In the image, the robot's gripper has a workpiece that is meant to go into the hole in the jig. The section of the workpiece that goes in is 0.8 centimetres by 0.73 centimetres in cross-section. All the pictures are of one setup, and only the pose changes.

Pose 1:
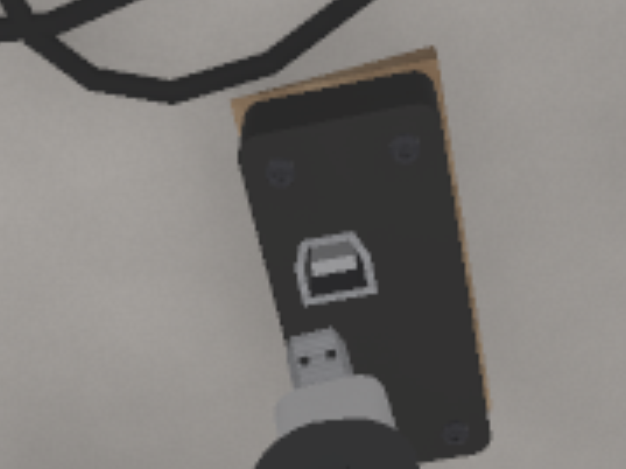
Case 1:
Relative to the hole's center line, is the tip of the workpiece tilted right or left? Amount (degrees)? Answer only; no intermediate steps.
left, 9 degrees

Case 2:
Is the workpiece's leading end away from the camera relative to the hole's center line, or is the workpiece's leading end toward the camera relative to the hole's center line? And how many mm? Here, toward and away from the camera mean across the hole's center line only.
away, 2.1 mm

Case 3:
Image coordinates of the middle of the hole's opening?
x=333, y=268

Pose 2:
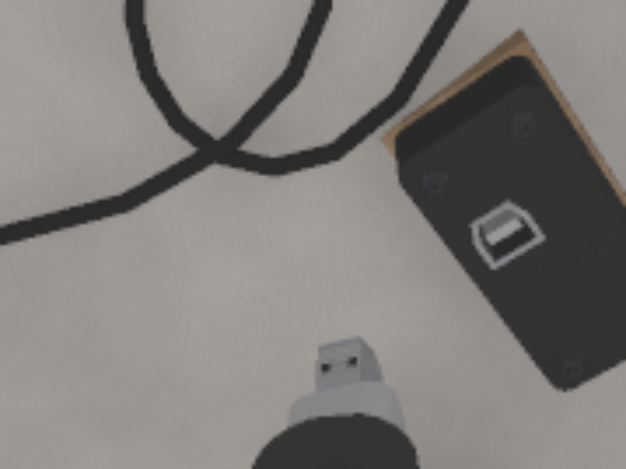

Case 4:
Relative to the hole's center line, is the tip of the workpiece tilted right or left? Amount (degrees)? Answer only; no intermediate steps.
right, 1 degree

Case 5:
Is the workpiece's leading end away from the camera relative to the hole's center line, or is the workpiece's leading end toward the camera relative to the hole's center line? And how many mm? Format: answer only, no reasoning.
toward, 18.5 mm

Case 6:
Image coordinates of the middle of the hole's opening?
x=504, y=233

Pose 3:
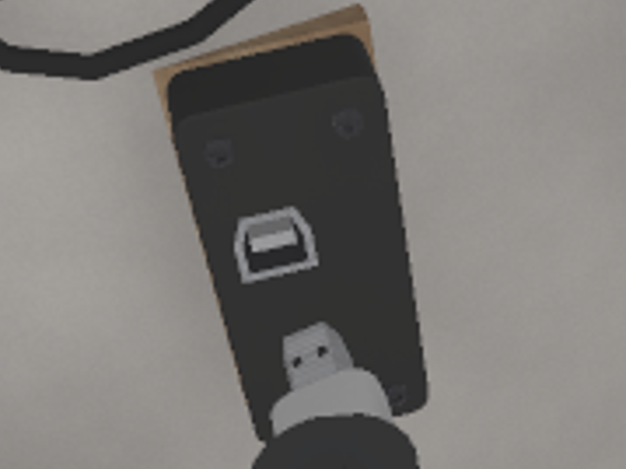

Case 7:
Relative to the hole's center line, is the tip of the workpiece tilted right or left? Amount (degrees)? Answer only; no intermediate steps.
left, 1 degree

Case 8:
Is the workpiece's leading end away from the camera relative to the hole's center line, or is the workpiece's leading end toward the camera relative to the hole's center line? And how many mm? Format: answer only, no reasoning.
away, 5.2 mm

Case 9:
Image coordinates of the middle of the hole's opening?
x=273, y=244
